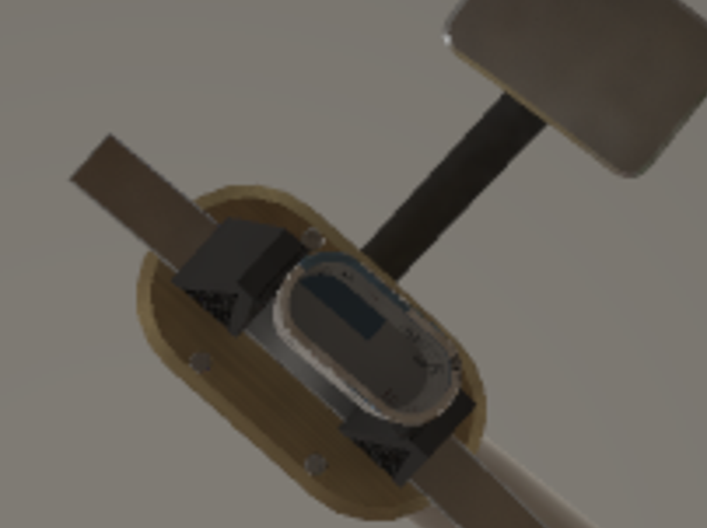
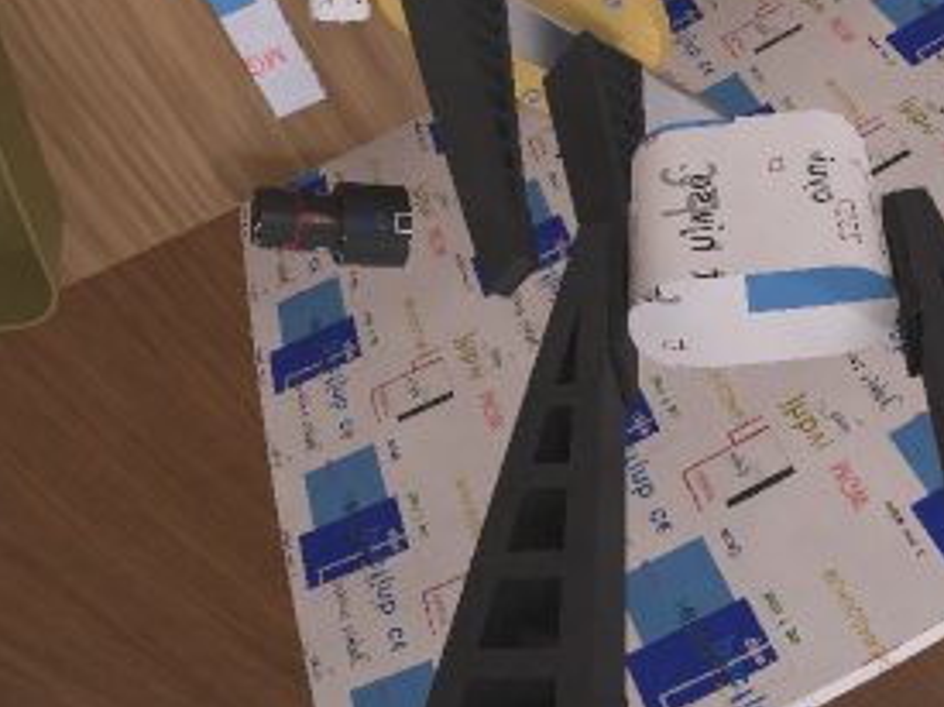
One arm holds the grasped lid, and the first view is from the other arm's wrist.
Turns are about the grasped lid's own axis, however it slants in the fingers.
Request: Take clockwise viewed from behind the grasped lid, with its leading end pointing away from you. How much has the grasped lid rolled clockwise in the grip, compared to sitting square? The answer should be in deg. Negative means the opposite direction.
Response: 2
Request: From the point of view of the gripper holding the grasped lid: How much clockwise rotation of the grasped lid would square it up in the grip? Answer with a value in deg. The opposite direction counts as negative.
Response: -2
